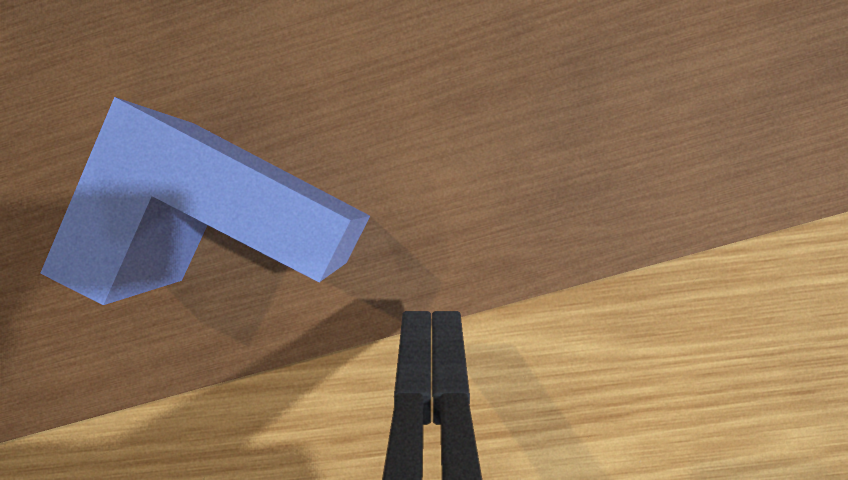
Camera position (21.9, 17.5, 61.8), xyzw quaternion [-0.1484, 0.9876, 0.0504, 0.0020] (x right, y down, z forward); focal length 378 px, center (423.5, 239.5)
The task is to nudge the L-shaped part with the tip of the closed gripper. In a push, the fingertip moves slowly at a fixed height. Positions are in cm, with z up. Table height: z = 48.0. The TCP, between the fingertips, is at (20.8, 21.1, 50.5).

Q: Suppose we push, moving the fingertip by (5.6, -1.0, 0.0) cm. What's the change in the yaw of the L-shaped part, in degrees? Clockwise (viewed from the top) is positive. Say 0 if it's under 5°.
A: 0

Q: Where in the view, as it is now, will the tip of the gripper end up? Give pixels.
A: (264, 239)
